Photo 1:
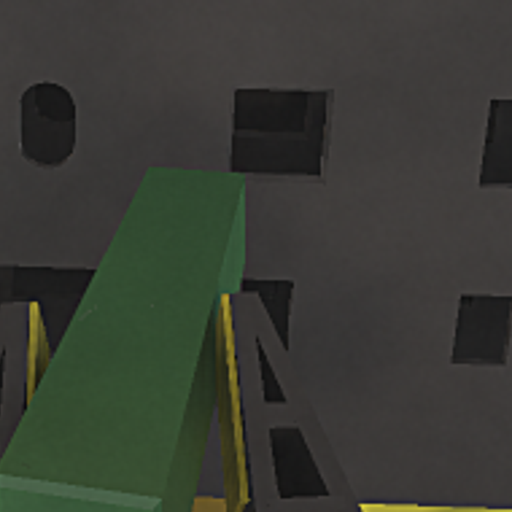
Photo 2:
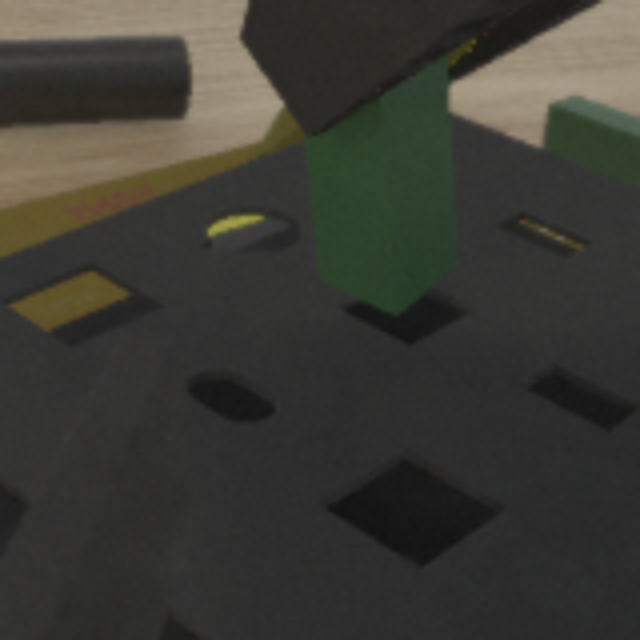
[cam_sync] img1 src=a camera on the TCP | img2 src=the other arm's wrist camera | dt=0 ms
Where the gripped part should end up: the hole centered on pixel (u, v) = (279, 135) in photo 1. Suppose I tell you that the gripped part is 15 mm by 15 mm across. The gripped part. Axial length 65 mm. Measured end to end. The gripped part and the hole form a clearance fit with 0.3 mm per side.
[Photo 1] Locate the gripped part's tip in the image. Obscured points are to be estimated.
[197, 212]

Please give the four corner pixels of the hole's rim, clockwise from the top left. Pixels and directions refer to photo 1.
[235, 90], [329, 93], [321, 179], [230, 175]

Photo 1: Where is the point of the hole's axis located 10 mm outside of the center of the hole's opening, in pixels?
[286, 160]

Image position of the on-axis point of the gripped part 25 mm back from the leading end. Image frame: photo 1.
[166, 302]

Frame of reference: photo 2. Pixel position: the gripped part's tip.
[388, 276]

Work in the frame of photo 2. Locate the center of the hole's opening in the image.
[404, 306]

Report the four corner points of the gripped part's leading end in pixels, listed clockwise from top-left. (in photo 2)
[326, 284], [382, 240], [451, 269], [396, 316]

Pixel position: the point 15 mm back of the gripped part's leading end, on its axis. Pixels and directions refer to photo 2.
[382, 196]

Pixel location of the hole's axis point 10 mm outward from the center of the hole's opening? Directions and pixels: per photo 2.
[409, 254]

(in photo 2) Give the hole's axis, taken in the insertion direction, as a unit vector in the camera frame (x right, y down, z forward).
[-0.05, 0.88, 0.48]

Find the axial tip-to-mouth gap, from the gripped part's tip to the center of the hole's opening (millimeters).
14.1

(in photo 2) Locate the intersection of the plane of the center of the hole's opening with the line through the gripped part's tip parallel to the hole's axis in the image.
[382, 354]

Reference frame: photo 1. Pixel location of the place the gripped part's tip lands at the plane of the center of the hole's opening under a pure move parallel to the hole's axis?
[195, 172]

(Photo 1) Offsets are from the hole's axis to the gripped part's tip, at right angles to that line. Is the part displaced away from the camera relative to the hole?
Yes

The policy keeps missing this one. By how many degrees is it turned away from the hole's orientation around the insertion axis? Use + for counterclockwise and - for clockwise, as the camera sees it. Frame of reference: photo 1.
3°

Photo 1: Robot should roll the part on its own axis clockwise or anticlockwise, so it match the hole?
clockwise

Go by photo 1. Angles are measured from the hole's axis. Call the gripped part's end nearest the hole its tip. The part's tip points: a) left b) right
b

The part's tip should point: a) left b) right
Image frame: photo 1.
a

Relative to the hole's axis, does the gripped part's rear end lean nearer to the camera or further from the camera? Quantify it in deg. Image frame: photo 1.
3° nearer

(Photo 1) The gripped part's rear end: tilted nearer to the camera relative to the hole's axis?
yes

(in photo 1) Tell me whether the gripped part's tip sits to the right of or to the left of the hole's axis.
left

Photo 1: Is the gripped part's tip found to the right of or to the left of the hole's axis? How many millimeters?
15.1 mm left

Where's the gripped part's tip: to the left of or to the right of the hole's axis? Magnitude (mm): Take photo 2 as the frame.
2.9 mm left

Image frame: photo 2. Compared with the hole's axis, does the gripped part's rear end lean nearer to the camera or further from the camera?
nearer

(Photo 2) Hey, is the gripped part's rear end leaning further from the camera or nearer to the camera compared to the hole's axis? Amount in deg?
9° nearer
